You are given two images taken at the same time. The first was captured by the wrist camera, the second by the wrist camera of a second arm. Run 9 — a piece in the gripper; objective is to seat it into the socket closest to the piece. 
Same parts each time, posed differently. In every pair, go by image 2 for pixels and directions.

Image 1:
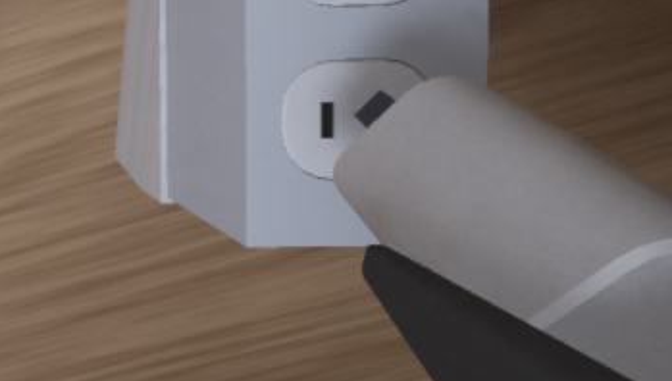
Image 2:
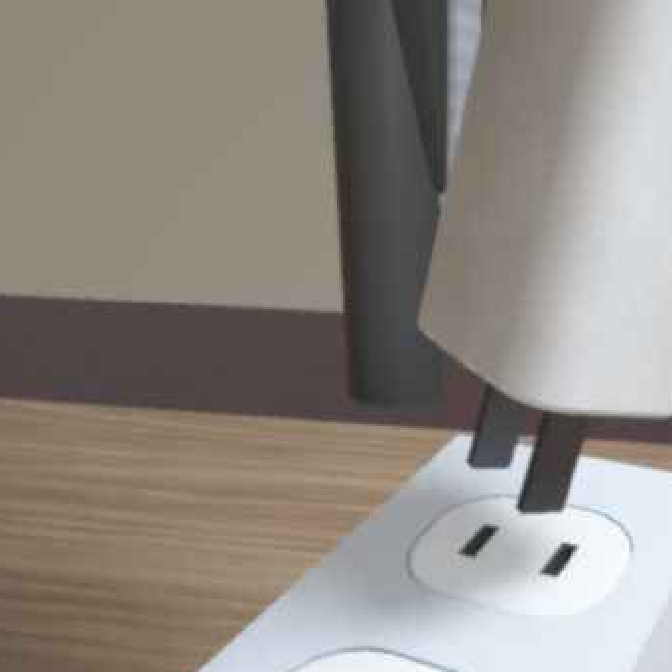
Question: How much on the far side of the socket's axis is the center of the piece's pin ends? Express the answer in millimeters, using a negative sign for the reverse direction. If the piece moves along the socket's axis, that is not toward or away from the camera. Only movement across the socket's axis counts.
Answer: -2.2
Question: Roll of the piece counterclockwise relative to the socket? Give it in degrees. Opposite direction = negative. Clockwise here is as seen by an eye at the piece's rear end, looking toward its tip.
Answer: -31
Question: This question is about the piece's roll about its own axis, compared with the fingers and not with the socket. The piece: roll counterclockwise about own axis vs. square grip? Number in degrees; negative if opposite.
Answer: -29
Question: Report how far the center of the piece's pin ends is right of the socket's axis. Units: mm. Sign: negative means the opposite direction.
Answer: 0.2
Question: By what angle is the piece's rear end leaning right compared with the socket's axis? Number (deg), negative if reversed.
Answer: 21

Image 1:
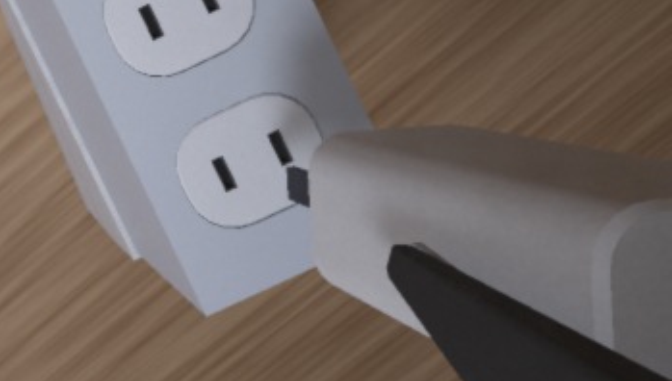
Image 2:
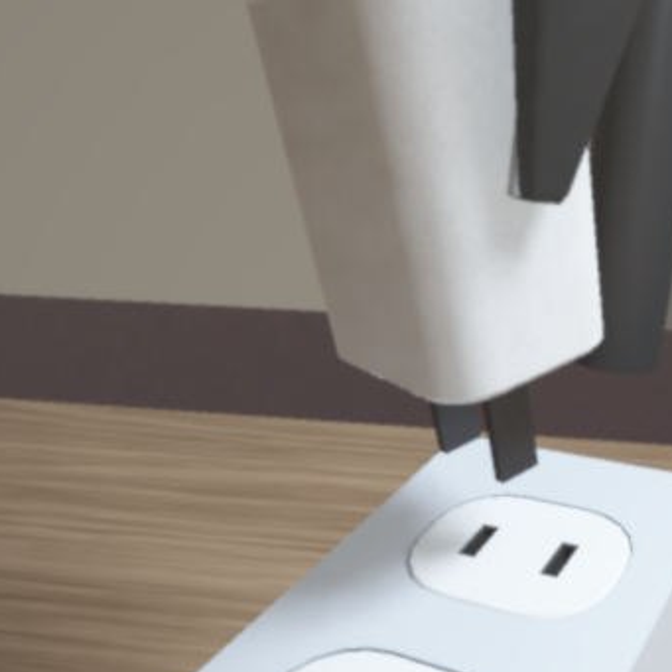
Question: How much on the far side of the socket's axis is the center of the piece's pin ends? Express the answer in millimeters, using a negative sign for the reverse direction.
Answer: 5.7
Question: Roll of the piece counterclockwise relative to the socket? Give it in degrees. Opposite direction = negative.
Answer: -22
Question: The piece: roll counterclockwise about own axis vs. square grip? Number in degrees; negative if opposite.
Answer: 3
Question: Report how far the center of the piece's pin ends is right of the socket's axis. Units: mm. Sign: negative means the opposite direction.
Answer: -2.6
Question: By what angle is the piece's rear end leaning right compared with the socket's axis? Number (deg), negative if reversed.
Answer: -2
